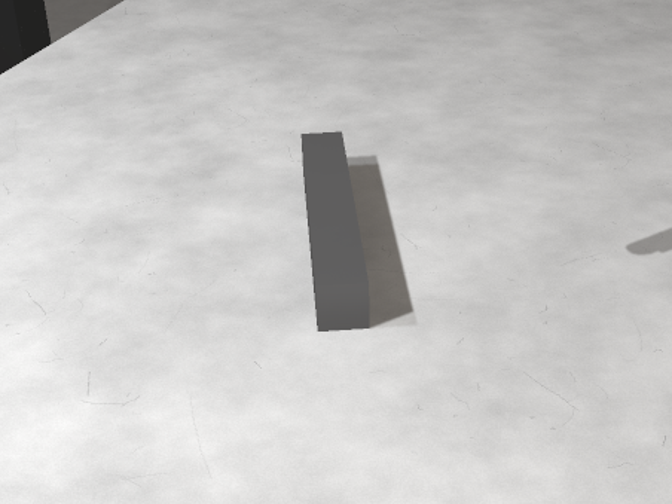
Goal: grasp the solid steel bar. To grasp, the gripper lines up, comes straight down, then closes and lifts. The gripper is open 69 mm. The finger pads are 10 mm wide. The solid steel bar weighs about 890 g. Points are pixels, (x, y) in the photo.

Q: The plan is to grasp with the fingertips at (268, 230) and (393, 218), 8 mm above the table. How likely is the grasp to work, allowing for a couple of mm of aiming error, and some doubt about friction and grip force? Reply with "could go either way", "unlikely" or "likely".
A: likely
